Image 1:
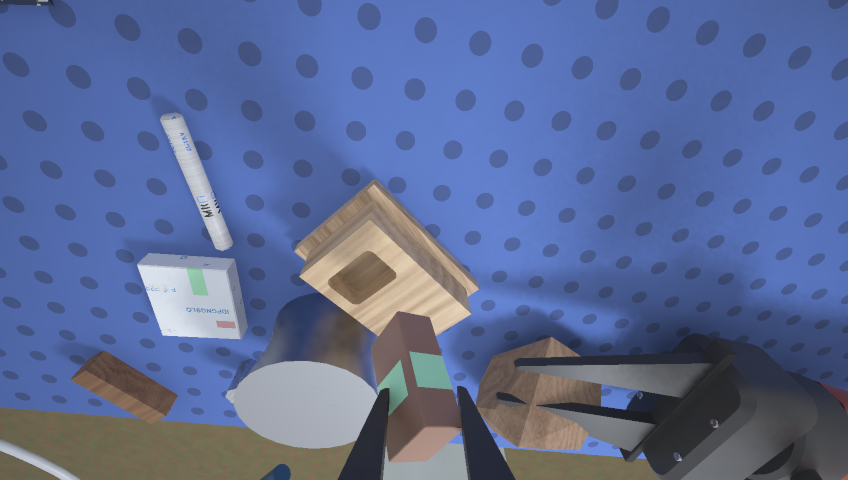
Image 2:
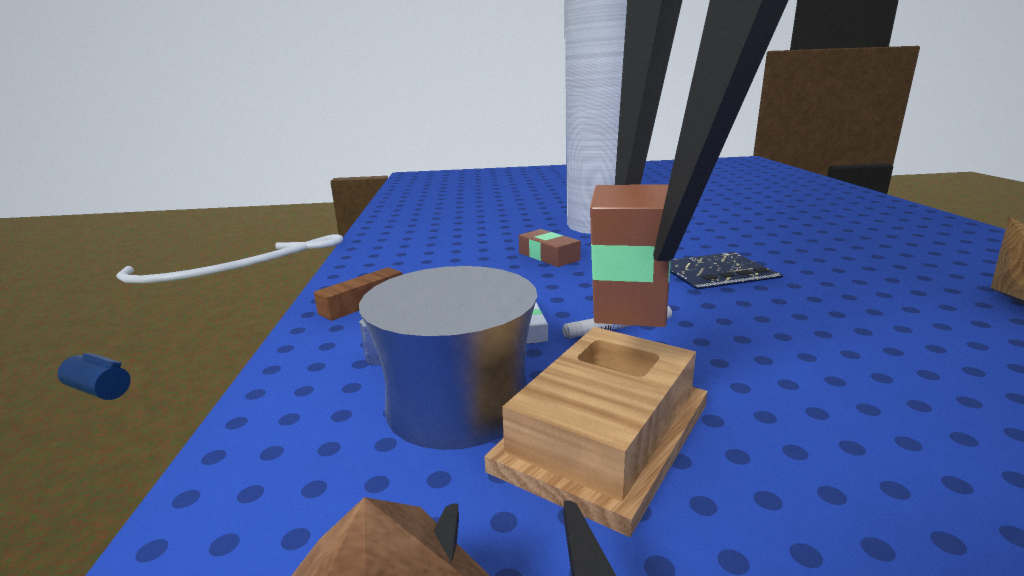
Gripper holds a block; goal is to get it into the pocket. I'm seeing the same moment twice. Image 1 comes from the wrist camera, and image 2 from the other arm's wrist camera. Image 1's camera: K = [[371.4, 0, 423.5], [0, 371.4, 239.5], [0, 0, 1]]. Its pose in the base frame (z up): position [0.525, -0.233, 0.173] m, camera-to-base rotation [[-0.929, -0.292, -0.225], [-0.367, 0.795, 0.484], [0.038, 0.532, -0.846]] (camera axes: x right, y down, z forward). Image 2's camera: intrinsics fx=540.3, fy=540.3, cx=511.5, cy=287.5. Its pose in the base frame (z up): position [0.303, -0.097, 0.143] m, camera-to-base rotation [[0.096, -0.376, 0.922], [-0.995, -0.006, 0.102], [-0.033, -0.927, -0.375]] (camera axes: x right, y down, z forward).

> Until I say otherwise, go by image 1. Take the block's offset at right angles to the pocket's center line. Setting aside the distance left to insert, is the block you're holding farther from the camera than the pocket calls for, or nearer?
Farther
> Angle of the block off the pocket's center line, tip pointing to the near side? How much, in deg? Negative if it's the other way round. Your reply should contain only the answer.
7
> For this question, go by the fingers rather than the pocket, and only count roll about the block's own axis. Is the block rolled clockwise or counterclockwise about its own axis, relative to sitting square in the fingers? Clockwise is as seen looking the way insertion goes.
clockwise
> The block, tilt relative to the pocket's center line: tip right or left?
left
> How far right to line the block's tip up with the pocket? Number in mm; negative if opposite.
-19.5
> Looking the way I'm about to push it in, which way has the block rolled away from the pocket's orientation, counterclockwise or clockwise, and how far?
Counterclockwise, 20°.
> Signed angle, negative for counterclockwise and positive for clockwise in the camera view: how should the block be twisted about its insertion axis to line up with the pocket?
20°
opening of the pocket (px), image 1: (362, 279)
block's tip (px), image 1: (400, 332)
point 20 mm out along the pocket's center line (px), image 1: (357, 307)
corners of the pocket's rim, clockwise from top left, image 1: (324, 282), (368, 248), (399, 275), (356, 306)
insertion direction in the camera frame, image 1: [-0.04, -0.53, 0.85]
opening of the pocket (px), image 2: (618, 357)
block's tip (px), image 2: (630, 311)
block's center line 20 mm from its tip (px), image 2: (631, 266)
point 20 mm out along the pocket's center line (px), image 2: (620, 314)
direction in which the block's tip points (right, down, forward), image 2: [0.12, 0.81, 0.58]
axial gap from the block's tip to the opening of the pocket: 30.3 mm
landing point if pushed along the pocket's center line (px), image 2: (626, 382)
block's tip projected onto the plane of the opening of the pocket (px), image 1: (401, 287)
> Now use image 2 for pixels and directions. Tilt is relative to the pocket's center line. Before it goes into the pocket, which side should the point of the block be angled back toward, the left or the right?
It should be angled back toward the left.
